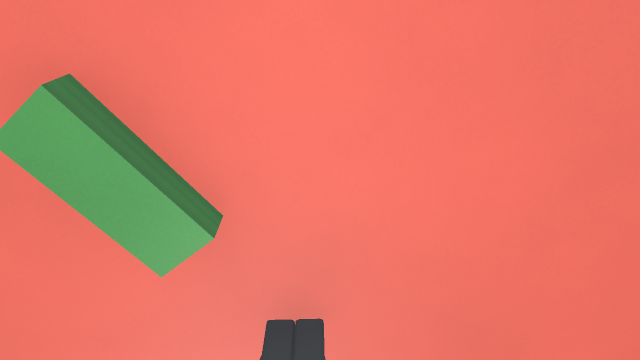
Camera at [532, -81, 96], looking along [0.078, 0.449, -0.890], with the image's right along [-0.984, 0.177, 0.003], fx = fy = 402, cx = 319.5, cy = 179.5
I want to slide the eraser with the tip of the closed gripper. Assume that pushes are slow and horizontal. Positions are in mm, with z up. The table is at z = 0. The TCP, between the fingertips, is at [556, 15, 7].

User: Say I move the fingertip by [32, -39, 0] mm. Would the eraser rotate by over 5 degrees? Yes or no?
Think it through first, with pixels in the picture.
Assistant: The push goes from [295, 330] to [152, 243].
In the picture, it goes mostly left.
The center of mass is at [118, 182].
The push's line passes below the center of mass.
Pushing left, below the center of mass, turns it clockwise.
Answer: Yes
